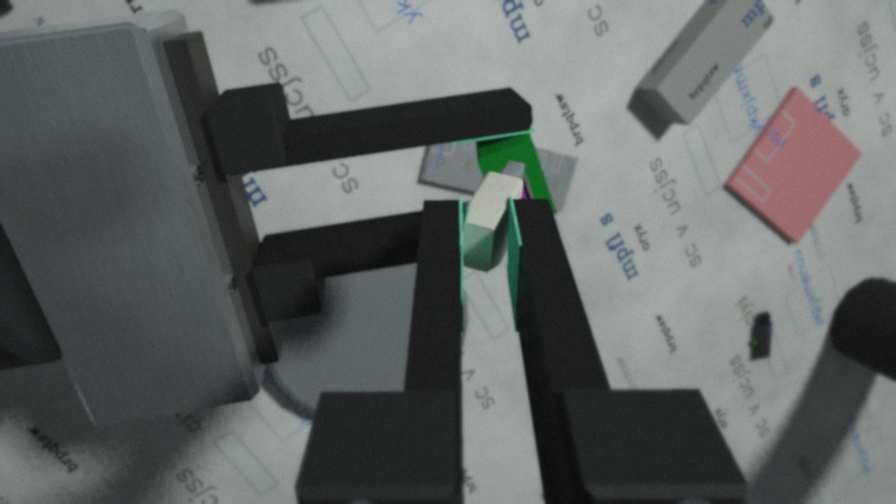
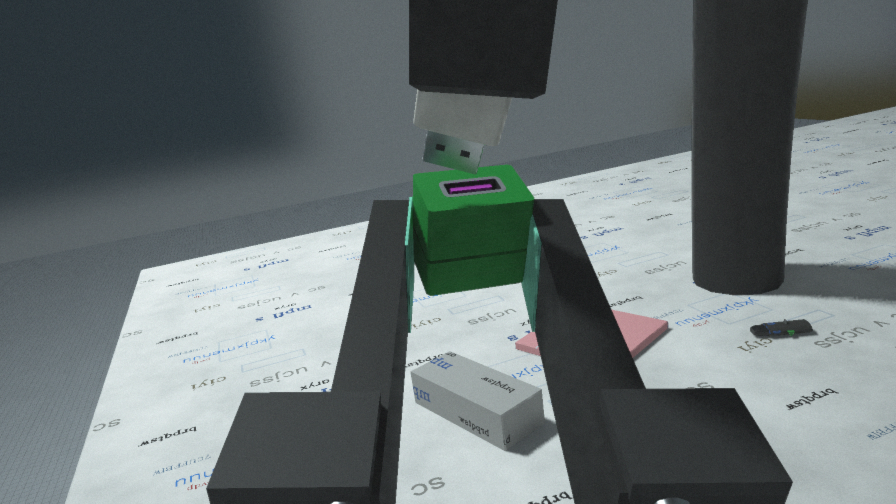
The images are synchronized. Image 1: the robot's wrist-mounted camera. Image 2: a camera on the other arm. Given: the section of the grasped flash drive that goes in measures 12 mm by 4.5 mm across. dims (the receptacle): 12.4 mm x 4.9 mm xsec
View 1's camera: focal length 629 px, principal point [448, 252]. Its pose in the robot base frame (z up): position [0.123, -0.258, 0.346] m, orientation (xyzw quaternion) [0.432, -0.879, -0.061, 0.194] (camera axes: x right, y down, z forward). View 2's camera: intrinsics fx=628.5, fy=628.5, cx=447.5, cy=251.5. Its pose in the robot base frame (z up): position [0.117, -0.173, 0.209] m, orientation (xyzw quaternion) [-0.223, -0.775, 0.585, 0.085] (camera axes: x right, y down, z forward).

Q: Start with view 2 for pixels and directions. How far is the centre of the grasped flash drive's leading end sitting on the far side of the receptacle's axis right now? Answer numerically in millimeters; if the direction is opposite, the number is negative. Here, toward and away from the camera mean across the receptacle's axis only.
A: -1
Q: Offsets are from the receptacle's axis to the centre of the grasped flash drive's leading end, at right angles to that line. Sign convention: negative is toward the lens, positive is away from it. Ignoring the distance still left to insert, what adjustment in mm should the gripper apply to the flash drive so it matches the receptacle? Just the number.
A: 1
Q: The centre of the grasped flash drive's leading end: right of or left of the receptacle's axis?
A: left
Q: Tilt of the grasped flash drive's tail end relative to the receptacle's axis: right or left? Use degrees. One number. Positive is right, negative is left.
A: 7
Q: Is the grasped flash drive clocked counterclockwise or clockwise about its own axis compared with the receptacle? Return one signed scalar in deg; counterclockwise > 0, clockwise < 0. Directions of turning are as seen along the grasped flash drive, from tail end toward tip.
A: -26
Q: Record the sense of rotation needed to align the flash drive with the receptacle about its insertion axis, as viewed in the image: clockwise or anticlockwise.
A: anticlockwise
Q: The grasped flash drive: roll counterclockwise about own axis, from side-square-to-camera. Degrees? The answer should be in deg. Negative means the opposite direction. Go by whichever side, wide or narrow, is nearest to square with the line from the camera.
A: -3
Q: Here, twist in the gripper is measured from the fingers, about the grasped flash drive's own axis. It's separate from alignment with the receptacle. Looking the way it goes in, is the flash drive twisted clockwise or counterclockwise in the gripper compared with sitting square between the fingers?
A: It's twisted clockwise in the gripper.
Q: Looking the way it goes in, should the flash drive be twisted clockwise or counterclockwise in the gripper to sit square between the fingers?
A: It should be twisted counterclockwise in the gripper.
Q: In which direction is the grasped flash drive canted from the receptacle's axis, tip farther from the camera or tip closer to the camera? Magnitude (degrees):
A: 20° farther
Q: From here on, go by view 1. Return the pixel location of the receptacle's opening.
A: [517, 187]
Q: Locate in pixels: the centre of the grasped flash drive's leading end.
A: [514, 180]
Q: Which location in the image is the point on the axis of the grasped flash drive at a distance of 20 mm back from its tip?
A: [493, 218]
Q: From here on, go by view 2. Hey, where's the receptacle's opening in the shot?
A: [472, 186]
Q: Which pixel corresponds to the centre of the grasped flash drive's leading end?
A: [451, 161]
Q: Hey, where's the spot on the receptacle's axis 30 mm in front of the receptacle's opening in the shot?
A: [481, 53]
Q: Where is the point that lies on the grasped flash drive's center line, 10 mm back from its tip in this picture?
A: [458, 128]
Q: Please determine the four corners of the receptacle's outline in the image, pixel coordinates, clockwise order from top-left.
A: [442, 183], [495, 178], [502, 189], [448, 194]
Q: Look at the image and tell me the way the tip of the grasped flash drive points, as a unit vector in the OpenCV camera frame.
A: [-0.13, 0.54, 0.83]
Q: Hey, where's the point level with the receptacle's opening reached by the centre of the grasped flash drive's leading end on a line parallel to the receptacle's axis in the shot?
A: [450, 188]
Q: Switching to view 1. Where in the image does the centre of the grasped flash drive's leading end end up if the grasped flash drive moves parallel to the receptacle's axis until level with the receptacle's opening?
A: [512, 171]
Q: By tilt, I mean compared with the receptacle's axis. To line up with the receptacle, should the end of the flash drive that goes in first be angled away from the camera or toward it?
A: away
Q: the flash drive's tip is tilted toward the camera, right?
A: yes
